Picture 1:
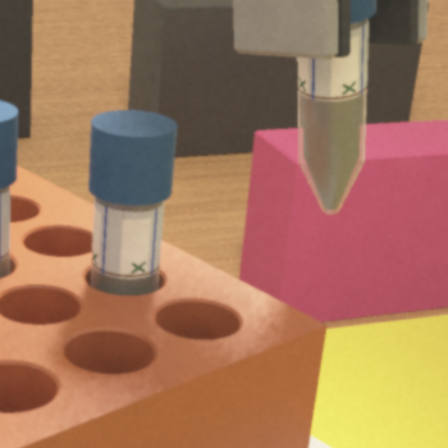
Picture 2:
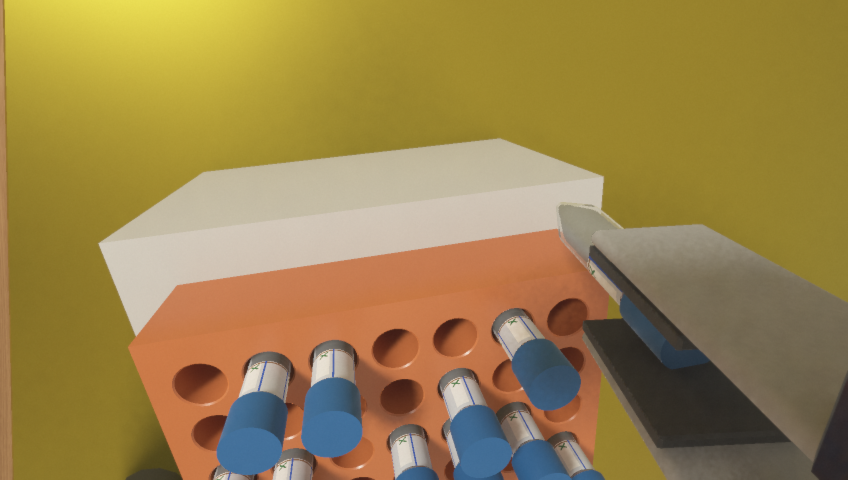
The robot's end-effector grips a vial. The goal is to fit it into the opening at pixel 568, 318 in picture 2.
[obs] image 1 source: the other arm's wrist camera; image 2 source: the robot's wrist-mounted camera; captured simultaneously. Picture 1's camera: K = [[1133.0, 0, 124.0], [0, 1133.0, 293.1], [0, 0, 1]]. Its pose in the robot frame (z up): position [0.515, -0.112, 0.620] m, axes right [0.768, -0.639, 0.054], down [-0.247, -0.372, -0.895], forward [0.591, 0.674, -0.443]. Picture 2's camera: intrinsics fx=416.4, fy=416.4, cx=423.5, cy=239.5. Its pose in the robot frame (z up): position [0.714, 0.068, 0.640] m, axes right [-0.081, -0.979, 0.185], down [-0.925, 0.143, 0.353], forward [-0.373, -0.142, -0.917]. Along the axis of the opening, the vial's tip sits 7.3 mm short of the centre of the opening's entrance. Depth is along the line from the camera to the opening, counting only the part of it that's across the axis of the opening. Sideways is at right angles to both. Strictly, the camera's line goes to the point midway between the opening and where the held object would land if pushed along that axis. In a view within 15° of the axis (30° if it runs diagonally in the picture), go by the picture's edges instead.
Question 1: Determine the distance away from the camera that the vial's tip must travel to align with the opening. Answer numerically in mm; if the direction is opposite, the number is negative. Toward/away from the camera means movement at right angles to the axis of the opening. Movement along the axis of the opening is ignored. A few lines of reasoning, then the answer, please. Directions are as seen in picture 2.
Picture 2: tip at [561, 206], opening at [568, 318]
Picture 1: tip at [330, 210], opening at [197, 318]
Let g be the gap along the axis, d the offset away from picture 2's camera, and s the offset downward in picture 2
s ≈ -23.7 mm
In picture 2 it looks -22.5 mm out along the axis: 0.68 g + 0.73 d + 0.09 s = -22.5
In picture 1 it looks 22.7 mm out along the axis: 0.89 g - 0.46 d - 0.01 s = 22.7
Solving: g = 7.3 mm, d = -34.7 mm
Answer: +34.7
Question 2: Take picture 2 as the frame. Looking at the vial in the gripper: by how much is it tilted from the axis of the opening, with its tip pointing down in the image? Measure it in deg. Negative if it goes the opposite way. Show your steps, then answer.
Tip at [561, 206]
10 mm back along its center line: [579, 224]
If it were straight, that would be at [580, 218]
The difference has a component of 5.4 px down in the image
At about 4.13 px/mm, that's 5.4 / 4.13 = 1.3 mm
Its back end leans asin(1.3 / 10) = 7° that way, so its tip points up in the image
Answer: -7
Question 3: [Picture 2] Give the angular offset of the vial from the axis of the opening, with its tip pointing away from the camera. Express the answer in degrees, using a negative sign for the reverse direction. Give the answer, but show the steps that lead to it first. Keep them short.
Tip at [561, 206]
10 mm back along its center line: [579, 224]
If it were straight, that would be at [580, 218]
The difference has a component of 3.9 px farther from the camera
At about 3.34 px/mm, that's 3.9 / 3.34 = 1.2 mm
Its back end leans asin(1.2 / 10) = 7° that way, so its tip points closer to the camera
Answer: -7
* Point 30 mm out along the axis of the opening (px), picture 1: [213, 146]
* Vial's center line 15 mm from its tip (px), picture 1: [331, 138]
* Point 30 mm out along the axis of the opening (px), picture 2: [625, 378]
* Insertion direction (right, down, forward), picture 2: [-0.18, -0.35, 0.92]
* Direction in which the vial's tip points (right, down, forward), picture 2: [-0.19, -0.51, 0.84]
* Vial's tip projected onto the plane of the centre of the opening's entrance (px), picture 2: [548, 199]
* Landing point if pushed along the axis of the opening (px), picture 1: [325, 245]
